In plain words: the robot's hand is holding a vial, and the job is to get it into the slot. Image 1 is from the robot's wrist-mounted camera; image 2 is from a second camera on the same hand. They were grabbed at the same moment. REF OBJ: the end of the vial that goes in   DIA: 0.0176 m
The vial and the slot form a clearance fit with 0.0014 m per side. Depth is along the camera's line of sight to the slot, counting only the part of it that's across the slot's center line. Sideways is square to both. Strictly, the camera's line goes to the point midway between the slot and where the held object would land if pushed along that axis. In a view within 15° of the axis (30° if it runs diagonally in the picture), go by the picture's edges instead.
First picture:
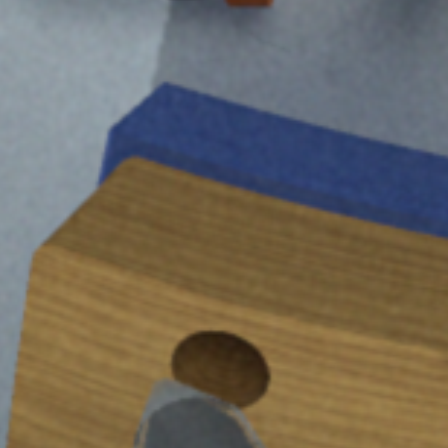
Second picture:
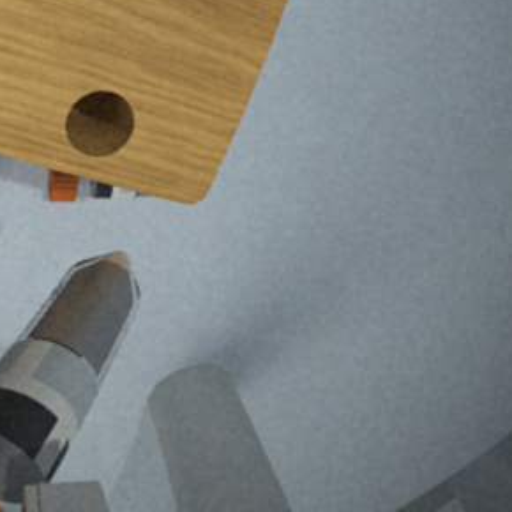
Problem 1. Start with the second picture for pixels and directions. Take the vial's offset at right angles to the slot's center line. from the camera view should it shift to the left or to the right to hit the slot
to the right
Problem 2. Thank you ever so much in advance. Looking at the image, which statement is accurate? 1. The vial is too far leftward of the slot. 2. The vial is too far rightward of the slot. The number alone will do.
1
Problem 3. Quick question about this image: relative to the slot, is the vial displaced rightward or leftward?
It's displaced leftward.
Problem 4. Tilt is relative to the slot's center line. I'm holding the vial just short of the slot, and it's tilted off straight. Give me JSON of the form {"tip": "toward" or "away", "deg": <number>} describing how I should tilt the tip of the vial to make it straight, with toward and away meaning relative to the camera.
{"tip": "toward", "deg": 15}
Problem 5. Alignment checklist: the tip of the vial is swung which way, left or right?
right
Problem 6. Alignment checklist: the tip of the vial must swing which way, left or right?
left
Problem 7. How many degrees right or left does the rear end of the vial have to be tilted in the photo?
24° right.
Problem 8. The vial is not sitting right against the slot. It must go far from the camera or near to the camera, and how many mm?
Near to the camera, by 17.7 mm.
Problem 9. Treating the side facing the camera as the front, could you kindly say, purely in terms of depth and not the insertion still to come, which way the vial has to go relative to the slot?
Toward the front
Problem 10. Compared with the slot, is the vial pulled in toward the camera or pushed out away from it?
Pushed out
